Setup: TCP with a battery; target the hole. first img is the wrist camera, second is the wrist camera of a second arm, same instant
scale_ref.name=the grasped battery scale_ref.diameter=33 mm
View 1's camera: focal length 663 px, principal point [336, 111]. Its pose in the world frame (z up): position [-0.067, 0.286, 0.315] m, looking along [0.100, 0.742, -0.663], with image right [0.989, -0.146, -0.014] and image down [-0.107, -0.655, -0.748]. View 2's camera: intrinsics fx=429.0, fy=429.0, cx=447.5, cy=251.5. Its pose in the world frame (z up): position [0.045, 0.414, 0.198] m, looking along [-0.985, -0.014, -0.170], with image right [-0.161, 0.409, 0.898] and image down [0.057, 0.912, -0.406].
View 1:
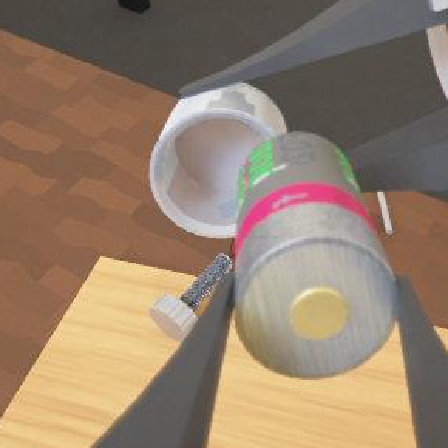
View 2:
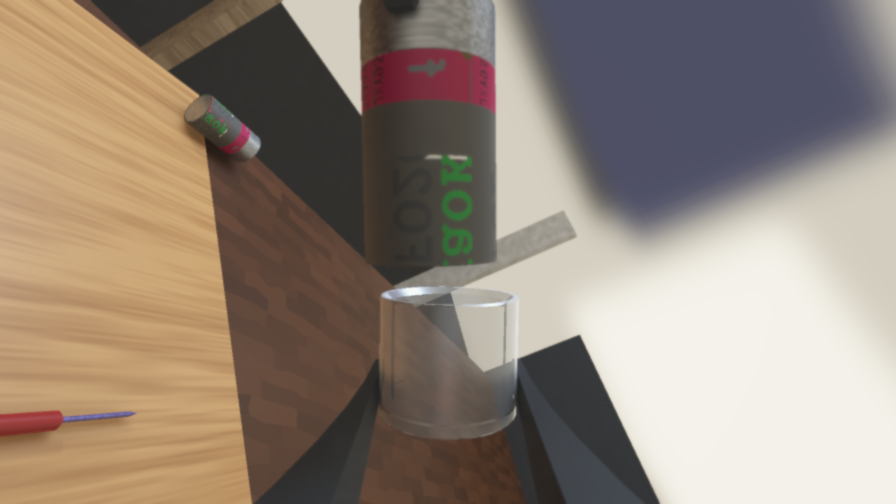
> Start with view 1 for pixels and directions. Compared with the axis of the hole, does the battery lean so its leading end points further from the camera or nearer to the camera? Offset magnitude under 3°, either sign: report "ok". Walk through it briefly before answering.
If it were straight, the battery would be seen about 23° from end-on
It's seen about 24° from end-on
Its tail end leans 24 - 23 = 1° further from the camera, so its leading end points nearer to the camera
Answer: ok
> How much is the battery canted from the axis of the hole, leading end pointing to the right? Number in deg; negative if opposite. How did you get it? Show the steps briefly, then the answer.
Leading end at [295, 186]
50 mm back along its center line: [312, 281]
If it were straight, that would be at [306, 276]
The difference has a component of 7.1 px to the right
At about 4.7 px/mm, that's 7.1 / 4.7 = 1.5 mm
Its tail end leans asin(1.5 / 50) = 2° that way, so its leading end points to the left
Answer: -2
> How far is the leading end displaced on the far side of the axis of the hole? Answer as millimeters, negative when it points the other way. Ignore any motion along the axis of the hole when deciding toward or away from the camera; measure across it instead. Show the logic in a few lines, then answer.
View 1: leading end at [295, 186], hole at [220, 175]
View 2: leading end at [431, 261], hole at [449, 294]
Let g be the gap along the axis, d the offset away from view 1's camera, and s the offset to the right in view 1
s ≈ 21.7 mm
In view 1 it looks -0.3 mm out along the axis: 0.37 g + 0.92 d - 0.14 s = -0.3
In view 2 it looks 8.2 mm out along the axis: 0.99 g + 0.04 d - 0.13 s = 8.2
Solving: g = 11.2 mm, d = -1.5 mm
Answer: -1.5
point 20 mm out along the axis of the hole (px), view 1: [215, 203]
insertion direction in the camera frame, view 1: [-0.10, -0.28, 0.96]
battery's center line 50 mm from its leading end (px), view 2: [428, 59]
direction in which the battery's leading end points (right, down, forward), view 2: [0.01, 1.00, 0.06]
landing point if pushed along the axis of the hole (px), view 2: [430, 305]
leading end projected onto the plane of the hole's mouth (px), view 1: [294, 172]
